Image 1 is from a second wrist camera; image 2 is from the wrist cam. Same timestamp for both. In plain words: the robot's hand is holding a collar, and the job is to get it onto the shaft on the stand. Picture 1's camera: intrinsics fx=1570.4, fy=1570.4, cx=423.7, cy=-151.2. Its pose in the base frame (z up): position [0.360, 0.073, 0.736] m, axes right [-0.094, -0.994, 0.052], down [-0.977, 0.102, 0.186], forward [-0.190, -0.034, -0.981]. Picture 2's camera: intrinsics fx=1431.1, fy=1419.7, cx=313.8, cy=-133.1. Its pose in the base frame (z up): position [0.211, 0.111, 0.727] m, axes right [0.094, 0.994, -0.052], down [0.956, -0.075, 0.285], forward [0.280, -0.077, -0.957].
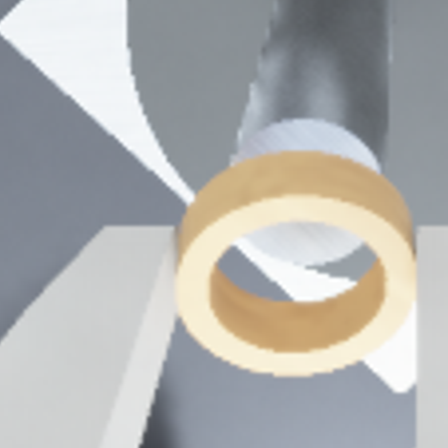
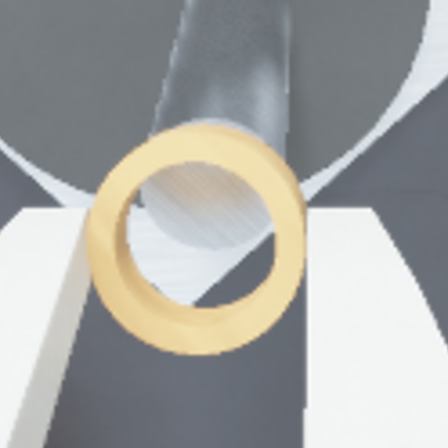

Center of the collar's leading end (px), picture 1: [296, 238]
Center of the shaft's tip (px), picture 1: [304, 192]
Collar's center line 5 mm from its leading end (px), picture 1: [297, 274]
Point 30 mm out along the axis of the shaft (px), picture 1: [279, 344]
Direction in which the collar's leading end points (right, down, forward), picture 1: [-0.08, -0.49, 0.87]
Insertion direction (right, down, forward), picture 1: [0.00, -0.24, 0.97]
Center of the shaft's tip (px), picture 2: [211, 185]
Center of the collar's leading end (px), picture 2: [205, 229]
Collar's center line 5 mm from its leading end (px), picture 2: [197, 239]
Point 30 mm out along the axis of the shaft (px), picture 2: [190, 323]
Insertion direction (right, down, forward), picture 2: [0.00, -0.24, 0.97]
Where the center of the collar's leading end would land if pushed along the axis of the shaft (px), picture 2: [211, 186]
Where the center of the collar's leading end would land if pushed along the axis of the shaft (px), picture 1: [304, 191]

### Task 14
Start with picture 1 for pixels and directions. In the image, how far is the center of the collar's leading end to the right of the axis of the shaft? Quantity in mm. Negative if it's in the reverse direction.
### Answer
0

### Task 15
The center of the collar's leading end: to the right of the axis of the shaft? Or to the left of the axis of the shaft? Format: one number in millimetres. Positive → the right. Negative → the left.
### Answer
0

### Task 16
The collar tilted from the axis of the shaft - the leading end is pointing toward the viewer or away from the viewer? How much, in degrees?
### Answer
15 deg toward

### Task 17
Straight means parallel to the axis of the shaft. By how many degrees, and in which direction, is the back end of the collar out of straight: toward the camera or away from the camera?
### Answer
15°, away from the camera

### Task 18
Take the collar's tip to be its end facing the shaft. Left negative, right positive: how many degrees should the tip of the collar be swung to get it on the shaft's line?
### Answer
7°

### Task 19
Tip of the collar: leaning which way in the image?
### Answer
Left
